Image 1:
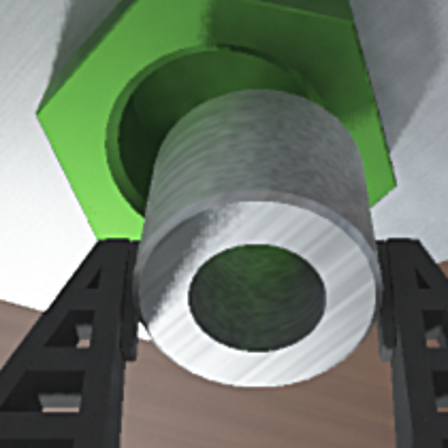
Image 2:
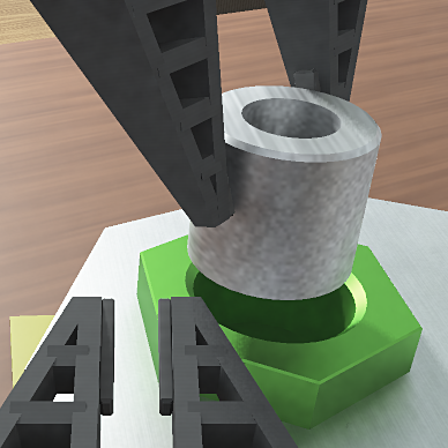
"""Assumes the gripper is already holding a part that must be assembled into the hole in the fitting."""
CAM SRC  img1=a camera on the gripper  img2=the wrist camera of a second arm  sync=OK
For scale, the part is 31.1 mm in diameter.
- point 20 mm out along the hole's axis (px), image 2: [291, 199]
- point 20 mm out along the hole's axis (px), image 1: [214, 219]
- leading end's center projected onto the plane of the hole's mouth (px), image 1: [259, 148]
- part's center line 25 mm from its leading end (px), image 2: [289, 130]
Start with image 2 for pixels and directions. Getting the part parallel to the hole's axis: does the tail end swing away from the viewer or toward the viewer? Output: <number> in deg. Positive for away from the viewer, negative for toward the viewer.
-1
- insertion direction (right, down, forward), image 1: [0.00, -0.54, 0.84]
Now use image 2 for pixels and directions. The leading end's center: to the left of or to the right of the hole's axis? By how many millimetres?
left, 2.3 mm
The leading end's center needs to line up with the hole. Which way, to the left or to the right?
right
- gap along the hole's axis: 11.1 mm
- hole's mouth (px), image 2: [275, 287]
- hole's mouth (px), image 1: [220, 151]
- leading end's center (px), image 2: [269, 253]
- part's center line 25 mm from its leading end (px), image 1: [257, 288]
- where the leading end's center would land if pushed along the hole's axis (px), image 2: [260, 301]
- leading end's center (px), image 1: [259, 184]
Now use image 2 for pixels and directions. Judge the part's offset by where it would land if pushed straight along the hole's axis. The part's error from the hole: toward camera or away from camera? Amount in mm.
Toward camera, 5.8 mm.
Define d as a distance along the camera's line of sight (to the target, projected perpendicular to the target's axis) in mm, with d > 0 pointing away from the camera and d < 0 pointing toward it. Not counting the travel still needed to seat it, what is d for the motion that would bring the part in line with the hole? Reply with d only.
5.8
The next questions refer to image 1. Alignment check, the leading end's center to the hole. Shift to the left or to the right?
left
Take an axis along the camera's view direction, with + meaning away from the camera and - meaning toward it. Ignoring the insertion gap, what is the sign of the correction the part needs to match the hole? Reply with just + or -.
+
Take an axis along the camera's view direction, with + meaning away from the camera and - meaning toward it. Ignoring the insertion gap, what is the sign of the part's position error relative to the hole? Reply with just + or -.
-
